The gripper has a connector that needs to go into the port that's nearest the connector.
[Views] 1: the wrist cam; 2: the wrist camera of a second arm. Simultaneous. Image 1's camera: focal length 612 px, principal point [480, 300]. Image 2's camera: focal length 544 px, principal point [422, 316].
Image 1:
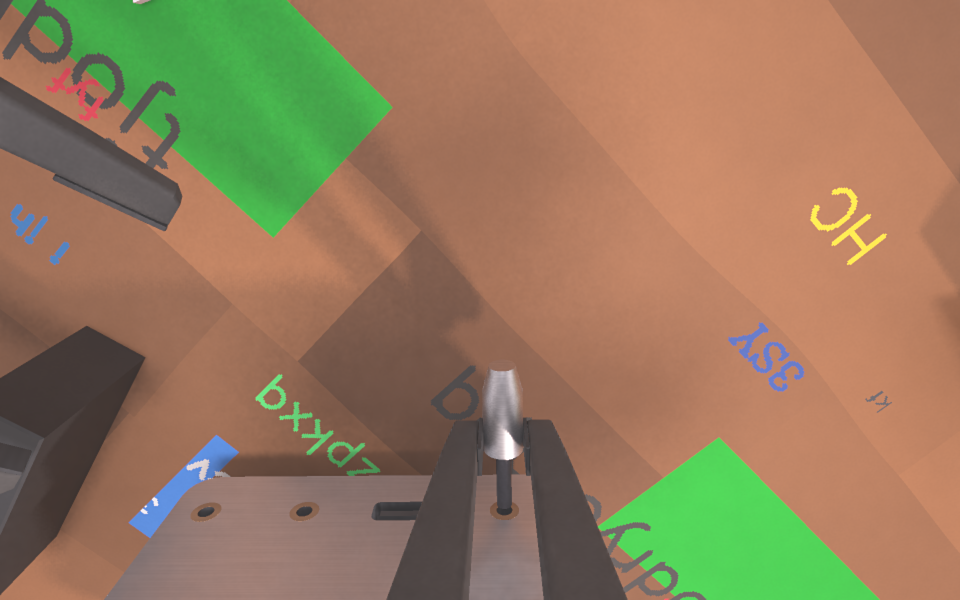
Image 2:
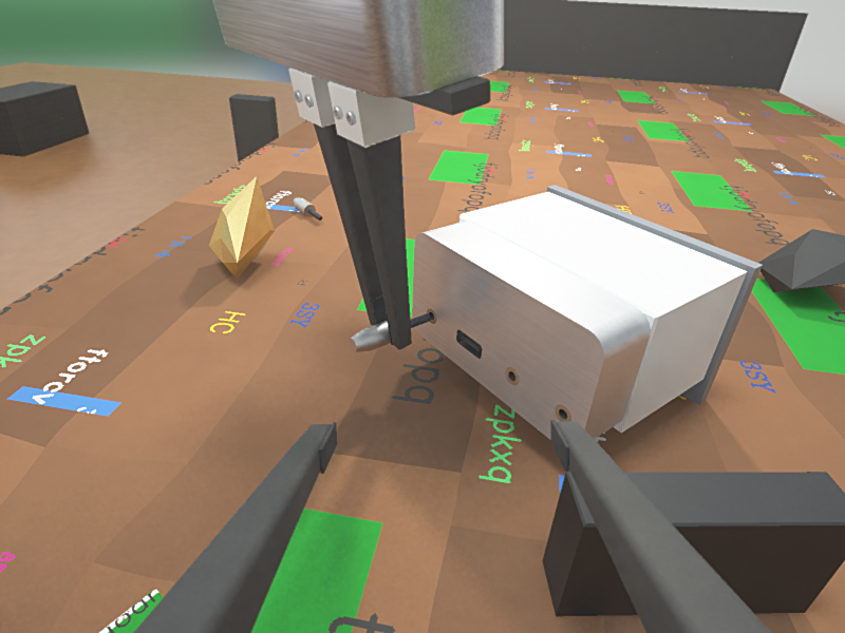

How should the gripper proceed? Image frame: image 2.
It's lined up and straight, so slide it straight in.
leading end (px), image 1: [504, 505]
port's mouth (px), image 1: [504, 510]
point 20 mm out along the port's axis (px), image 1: [503, 446]
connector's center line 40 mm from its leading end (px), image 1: [502, 370]
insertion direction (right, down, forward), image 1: [0.03, 0.94, 0.34]
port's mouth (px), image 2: [431, 316]
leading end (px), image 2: [429, 317]
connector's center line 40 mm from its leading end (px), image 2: [355, 344]
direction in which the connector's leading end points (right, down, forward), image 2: [0.80, -0.29, 0.52]
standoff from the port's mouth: 1.4 mm
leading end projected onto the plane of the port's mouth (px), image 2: [431, 316]
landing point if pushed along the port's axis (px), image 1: [504, 510]
